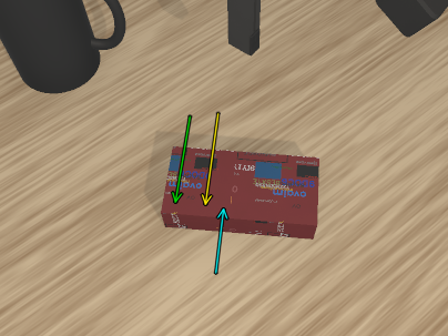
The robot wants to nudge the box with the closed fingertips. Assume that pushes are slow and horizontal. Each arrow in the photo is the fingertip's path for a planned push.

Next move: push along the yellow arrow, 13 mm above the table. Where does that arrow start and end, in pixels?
From (218, 113) to (205, 204)

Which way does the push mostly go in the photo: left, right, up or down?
down

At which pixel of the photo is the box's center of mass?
(242, 192)

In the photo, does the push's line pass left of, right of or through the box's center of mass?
Left of it

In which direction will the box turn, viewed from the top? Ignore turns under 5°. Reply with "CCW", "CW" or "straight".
CCW
